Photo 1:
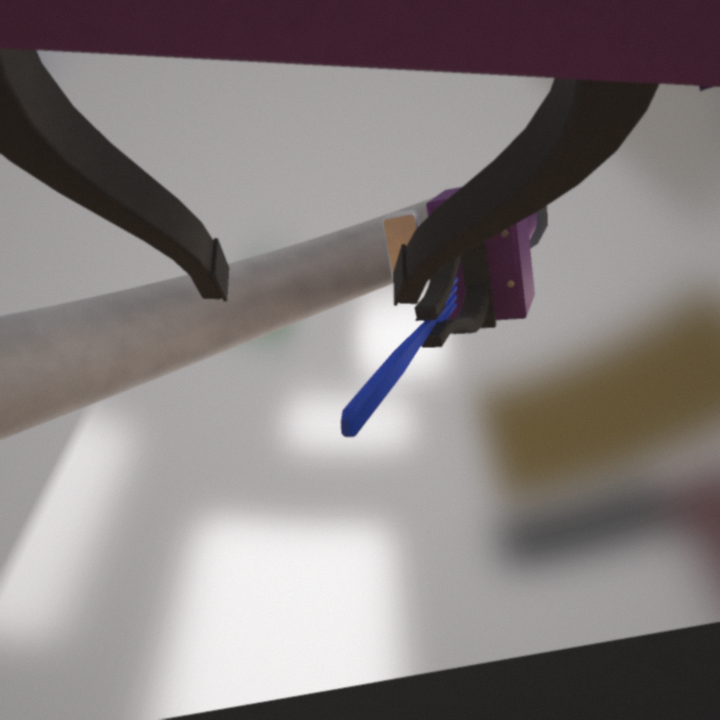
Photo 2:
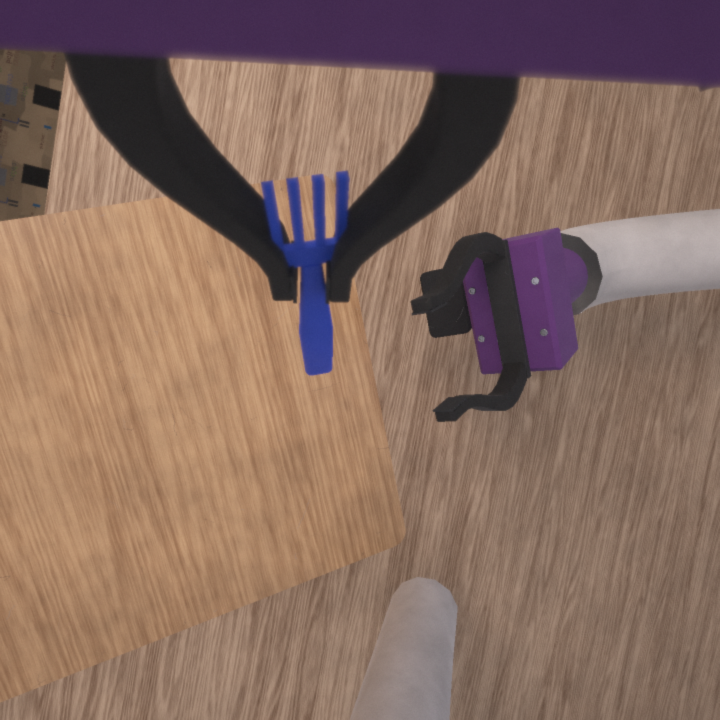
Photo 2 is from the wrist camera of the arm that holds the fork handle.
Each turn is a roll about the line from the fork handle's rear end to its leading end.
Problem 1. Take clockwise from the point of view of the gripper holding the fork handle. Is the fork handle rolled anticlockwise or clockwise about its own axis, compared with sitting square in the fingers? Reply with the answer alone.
Anticlockwise
